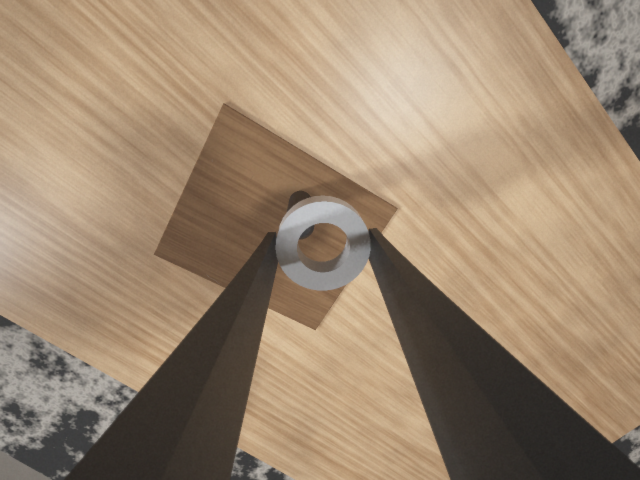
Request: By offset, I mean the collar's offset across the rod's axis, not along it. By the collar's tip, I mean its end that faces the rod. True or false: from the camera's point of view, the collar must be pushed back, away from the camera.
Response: False

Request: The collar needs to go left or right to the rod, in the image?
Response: Left

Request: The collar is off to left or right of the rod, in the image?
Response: Right
